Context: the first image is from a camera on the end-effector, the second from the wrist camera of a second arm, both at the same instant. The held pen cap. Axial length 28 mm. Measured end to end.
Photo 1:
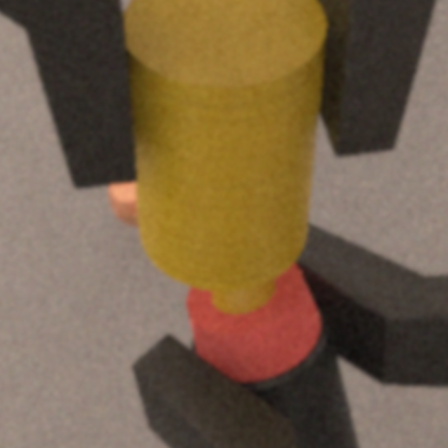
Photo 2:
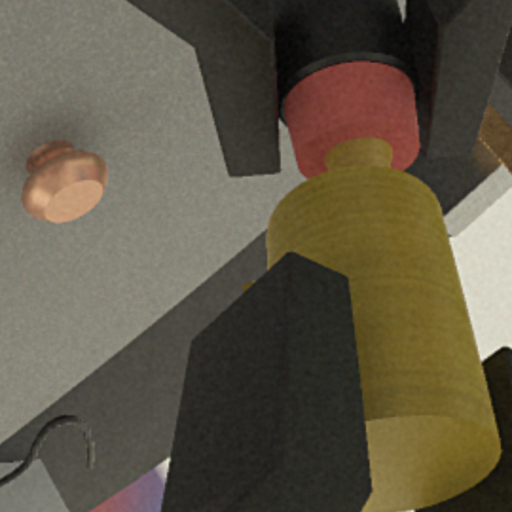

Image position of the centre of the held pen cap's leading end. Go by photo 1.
[223, 226]
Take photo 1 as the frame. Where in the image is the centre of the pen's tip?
[233, 260]
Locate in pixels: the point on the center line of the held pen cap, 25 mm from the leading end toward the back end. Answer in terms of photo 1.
[223, 50]
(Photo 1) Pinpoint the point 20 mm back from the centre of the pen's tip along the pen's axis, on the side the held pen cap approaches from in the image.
[183, 113]
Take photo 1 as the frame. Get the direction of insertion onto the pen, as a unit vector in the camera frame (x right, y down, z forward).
[0.33, 0.83, 0.45]
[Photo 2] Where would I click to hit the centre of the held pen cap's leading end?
[355, 230]
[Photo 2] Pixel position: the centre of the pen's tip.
[365, 194]
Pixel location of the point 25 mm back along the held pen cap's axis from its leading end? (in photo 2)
[383, 437]
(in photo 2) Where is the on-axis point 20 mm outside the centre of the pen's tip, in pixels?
[395, 375]
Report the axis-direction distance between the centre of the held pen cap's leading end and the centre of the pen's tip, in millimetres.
3.1 mm
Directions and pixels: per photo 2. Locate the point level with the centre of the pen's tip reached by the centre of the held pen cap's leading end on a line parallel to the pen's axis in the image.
[350, 204]
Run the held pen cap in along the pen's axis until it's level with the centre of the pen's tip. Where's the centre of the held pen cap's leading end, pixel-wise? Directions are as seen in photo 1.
[230, 247]
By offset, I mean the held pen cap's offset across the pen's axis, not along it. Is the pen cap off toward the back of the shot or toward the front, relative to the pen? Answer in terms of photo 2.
Toward the back
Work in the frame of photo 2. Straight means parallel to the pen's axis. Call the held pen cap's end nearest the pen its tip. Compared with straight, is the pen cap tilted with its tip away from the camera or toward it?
It's tilted with its tip away from the camera.
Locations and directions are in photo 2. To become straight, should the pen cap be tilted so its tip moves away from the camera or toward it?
It should be tilted so its tip moves toward the camera.
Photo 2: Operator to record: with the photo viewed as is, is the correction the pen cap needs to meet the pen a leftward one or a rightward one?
Rightward
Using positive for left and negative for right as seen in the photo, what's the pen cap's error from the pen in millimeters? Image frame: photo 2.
+1.7 mm
